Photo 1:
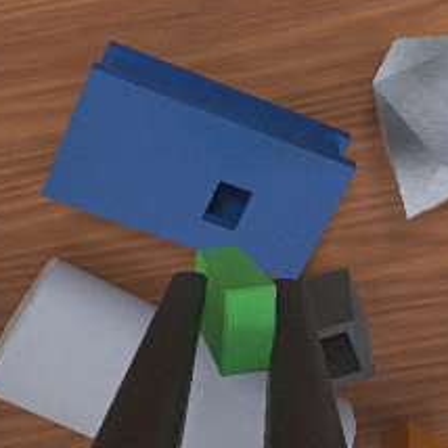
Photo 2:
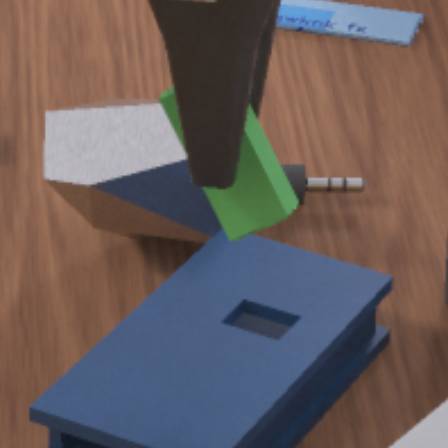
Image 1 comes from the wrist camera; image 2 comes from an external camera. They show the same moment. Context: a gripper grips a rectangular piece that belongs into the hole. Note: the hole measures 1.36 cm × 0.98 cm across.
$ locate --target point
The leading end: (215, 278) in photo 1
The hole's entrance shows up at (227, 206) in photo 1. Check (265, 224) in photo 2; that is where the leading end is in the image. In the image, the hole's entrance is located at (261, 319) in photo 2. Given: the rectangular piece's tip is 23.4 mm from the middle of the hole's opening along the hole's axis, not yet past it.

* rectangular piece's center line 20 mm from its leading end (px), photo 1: (234, 306)
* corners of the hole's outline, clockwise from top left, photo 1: (220, 180), (253, 192), (234, 231), (201, 219)
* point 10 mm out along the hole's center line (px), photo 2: (261, 278)
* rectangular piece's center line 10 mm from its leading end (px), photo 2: (244, 180)
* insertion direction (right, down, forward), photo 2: [-0.06, 0.91, 0.42]
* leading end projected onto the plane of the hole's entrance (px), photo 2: (264, 320)
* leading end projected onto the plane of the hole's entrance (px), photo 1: (225, 208)
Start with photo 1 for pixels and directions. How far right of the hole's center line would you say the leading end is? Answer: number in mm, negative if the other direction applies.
-0.3
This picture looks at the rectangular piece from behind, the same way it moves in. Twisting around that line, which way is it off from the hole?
Counterclockwise.
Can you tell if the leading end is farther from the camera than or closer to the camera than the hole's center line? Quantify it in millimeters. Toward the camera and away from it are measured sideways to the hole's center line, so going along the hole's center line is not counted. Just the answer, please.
0.7 mm farther
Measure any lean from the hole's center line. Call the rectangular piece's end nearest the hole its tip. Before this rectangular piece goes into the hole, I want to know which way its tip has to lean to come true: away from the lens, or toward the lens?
Toward the lens
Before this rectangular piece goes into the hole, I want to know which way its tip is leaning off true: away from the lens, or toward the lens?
Away from the lens
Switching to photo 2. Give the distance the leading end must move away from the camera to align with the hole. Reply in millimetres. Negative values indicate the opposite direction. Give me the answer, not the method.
+0.4
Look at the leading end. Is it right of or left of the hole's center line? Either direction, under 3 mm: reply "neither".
neither
